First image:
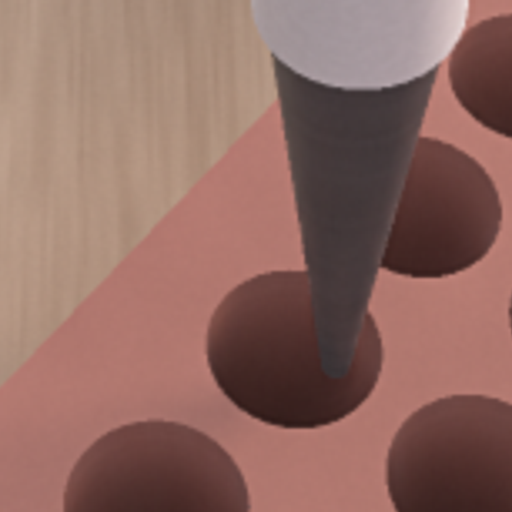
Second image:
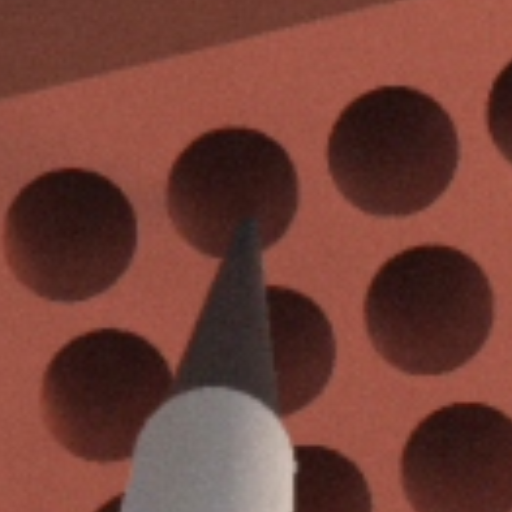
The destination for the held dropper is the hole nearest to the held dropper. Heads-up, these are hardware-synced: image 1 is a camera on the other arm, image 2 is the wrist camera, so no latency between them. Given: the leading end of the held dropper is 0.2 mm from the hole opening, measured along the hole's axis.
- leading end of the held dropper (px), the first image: [335, 365]
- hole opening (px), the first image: [294, 347]
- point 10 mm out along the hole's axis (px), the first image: [303, 286]
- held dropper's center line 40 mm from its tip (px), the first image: [352, 105]
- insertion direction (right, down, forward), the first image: [-0.01, 0.63, 0.77]
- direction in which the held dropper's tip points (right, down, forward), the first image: [0.06, 0.60, 0.80]
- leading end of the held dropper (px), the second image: [247, 224]
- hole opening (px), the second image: [232, 193]
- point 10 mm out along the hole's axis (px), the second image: [234, 228]
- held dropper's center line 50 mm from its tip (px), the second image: [215, 454]
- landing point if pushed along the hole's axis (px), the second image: [246, 223]
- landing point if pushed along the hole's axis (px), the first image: [335, 366]
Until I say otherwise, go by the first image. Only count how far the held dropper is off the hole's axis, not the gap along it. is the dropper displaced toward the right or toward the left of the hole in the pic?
toward the right
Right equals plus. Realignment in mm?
-3.7 mm
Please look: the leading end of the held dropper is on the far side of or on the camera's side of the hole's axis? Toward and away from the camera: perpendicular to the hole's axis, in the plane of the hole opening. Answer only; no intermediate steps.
camera's side
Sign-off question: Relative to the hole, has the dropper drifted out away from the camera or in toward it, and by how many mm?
In toward the camera, 1.0 mm
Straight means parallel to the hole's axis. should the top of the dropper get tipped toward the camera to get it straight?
no
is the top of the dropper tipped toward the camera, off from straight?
yes
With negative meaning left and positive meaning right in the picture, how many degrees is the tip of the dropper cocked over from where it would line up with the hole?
3°
